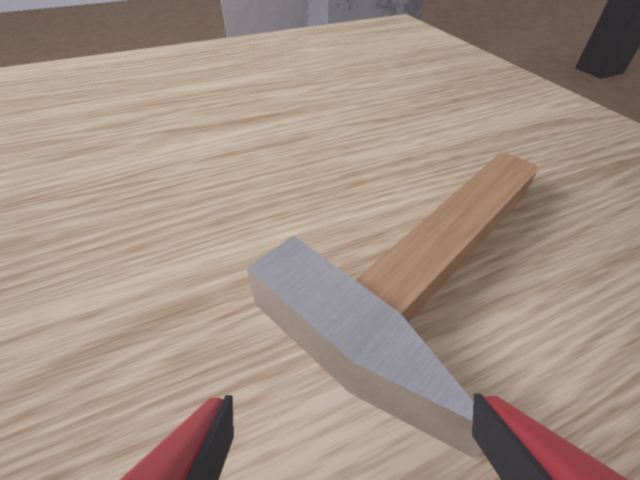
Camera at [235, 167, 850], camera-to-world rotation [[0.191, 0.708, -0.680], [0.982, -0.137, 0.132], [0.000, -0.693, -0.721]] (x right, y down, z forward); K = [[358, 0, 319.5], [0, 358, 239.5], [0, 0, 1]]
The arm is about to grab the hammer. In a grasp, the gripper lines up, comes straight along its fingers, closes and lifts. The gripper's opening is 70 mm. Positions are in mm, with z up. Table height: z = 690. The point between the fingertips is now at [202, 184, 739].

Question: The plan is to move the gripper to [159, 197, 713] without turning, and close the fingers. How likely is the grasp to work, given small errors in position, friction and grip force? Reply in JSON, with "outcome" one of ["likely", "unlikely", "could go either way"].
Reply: {"outcome": "could go either way"}

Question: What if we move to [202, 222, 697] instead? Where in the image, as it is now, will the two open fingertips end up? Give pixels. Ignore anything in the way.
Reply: [352, 431] and [531, 430]

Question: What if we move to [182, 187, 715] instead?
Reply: [251, 378] and [435, 377]

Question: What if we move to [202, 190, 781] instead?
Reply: [228, 341] and [560, 339]
